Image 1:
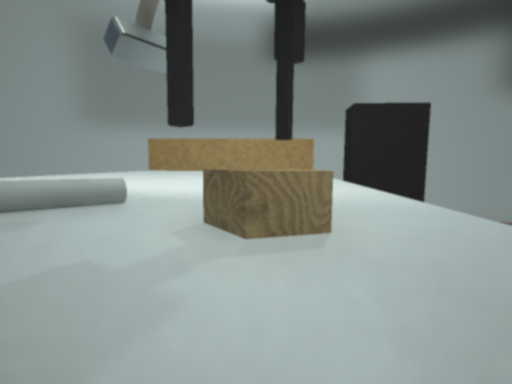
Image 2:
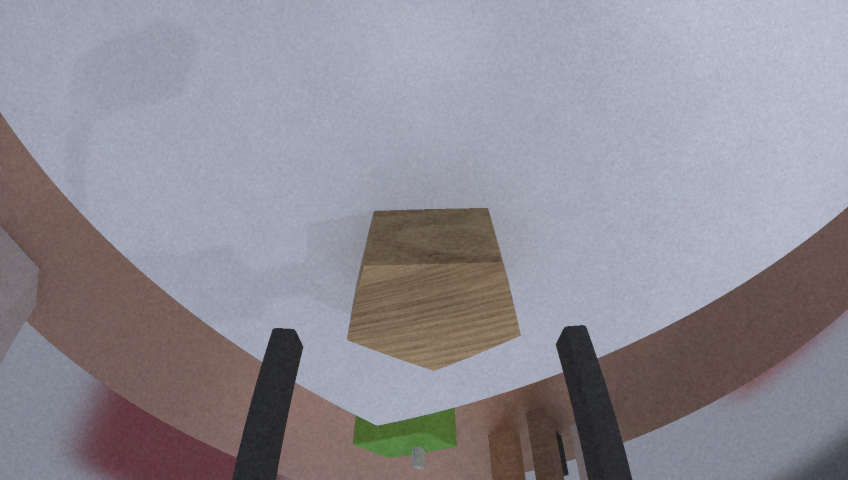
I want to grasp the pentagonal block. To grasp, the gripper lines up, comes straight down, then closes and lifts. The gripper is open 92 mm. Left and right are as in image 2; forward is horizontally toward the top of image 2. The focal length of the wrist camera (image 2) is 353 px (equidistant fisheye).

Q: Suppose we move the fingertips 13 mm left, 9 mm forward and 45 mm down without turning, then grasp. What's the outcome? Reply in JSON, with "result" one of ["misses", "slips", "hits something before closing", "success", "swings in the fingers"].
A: {"result": "success"}

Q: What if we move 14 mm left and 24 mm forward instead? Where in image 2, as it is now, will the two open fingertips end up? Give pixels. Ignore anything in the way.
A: [241, 291] and [535, 292]

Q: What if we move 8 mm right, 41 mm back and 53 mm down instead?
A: [355, 301] and [526, 299]

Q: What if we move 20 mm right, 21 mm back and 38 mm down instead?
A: [372, 296] and [565, 292]

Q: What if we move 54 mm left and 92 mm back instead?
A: [259, 418] and [414, 430]

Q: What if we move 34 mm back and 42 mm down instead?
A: [336, 308] and [519, 306]

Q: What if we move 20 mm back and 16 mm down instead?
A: [320, 333] and [536, 331]
